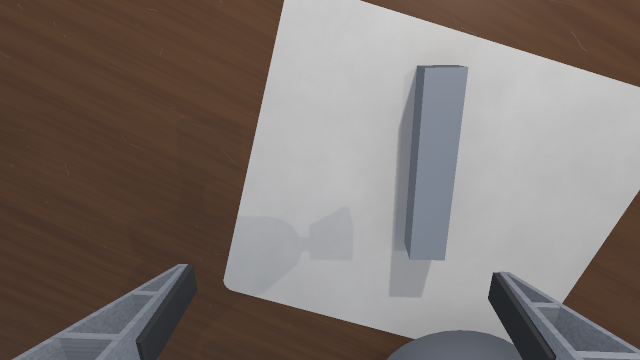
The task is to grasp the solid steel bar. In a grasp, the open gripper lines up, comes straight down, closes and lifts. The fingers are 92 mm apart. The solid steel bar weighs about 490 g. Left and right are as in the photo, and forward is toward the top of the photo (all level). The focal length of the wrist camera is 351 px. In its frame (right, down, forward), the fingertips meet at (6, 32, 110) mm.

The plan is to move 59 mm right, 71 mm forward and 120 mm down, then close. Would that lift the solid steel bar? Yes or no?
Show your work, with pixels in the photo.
Open fingertips: (366, 41) and (537, 39)
Their height above the table: 14 mm
Way in: clear.
Between the pads: nothing. They close 9 mm to the side of it.
Answer: No
